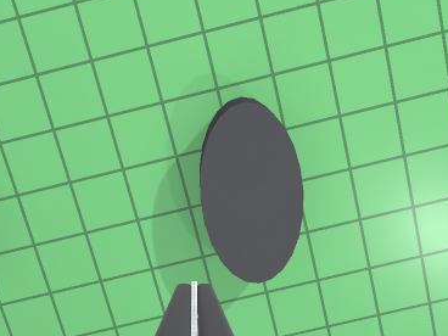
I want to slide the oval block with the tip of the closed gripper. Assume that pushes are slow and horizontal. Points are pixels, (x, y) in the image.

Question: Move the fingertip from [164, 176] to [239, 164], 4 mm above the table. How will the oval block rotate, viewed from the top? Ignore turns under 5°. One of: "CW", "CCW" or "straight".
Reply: CW

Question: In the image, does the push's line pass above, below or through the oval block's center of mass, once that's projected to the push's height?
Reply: Above it

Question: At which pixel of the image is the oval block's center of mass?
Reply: [249, 189]
